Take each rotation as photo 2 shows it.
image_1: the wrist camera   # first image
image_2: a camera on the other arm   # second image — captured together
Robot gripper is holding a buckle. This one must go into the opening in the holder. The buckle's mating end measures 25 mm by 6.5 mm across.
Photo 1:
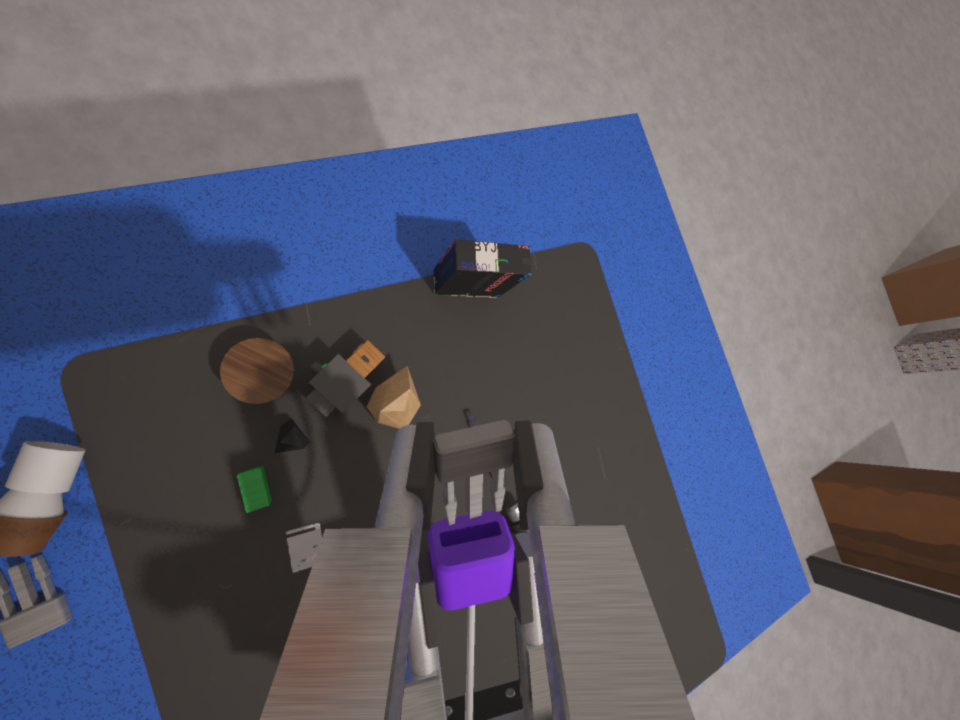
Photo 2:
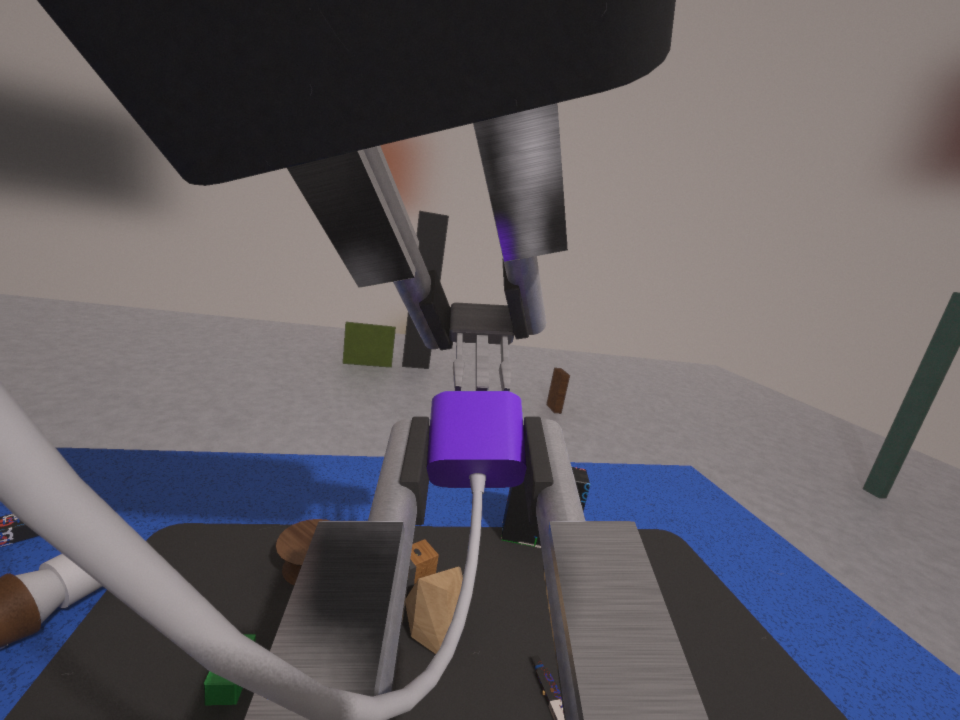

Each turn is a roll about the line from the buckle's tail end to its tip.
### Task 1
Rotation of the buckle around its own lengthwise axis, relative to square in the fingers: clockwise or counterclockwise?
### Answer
Clockwise

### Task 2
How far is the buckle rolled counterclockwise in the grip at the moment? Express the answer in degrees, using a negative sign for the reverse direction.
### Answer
-18
